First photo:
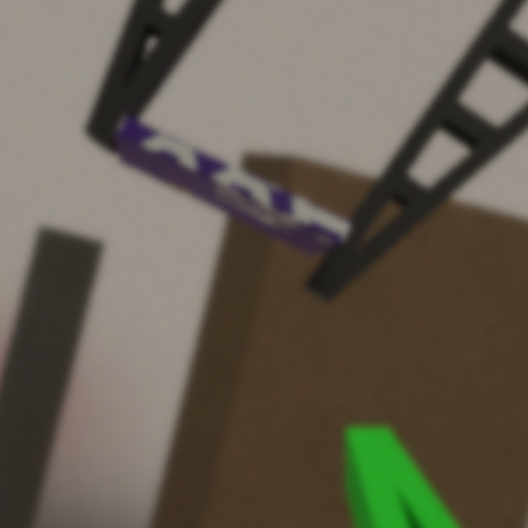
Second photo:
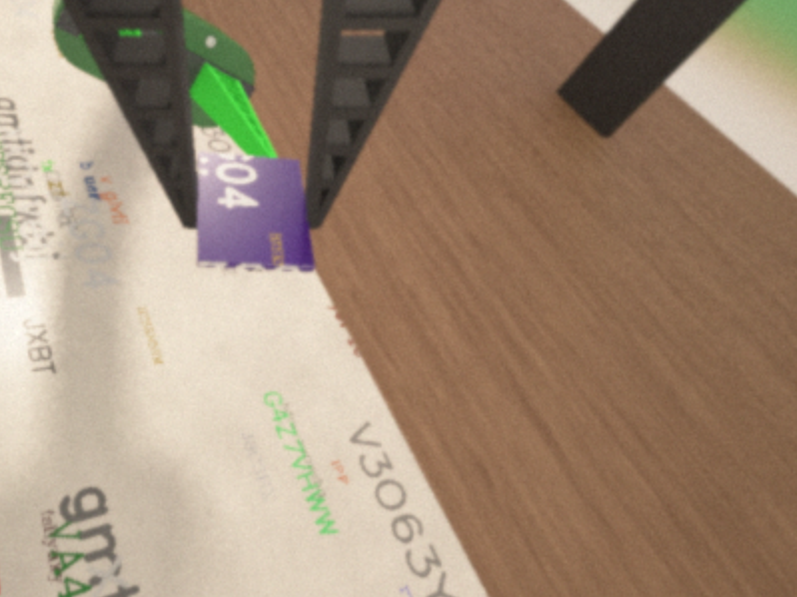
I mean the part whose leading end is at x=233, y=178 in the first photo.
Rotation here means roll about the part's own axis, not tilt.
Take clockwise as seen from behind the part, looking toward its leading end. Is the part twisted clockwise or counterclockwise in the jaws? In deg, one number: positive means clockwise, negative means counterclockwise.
9

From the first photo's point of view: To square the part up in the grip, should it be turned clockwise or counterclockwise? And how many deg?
9 degrees clockwise

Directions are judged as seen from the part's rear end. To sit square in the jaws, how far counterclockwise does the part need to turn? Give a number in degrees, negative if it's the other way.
9
